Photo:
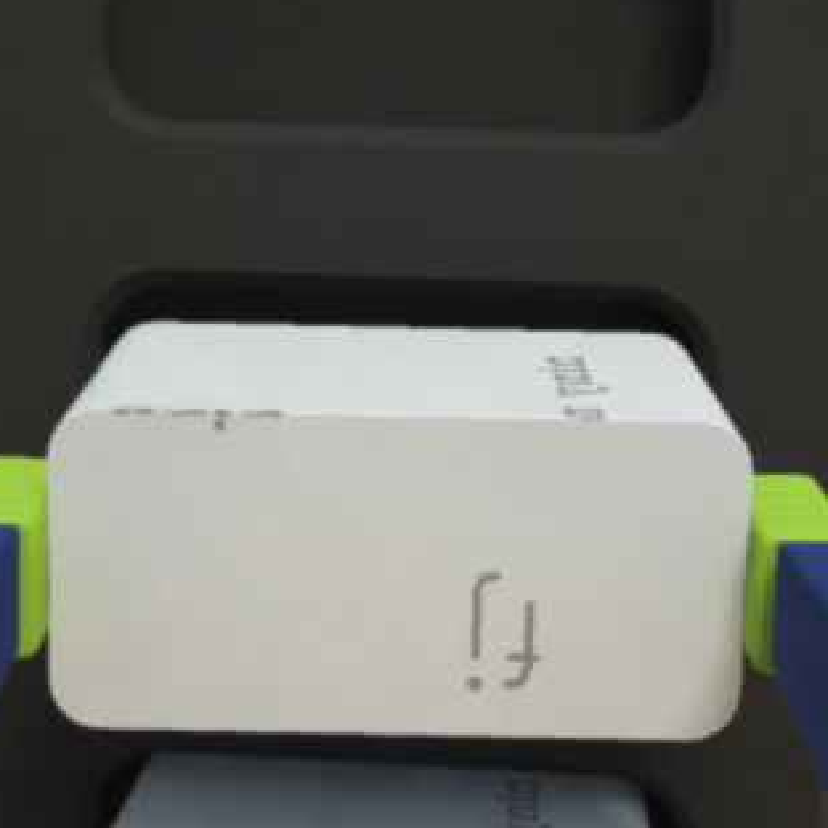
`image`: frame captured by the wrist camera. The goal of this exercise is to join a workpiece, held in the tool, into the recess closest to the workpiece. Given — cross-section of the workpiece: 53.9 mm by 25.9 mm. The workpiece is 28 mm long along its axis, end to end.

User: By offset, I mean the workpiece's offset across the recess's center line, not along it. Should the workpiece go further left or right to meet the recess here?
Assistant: left

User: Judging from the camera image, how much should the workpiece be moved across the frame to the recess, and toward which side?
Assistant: 1.6 mm toward the left

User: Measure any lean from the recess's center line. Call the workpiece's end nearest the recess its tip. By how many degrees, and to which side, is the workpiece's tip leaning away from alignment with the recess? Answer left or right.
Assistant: 4 degrees, left

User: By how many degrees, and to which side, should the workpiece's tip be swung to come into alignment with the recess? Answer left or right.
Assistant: 4 degrees, right

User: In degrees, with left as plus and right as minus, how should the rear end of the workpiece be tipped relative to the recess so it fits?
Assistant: +4°

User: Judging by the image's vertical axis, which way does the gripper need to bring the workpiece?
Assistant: Down

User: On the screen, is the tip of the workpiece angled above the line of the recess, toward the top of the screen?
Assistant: Yes
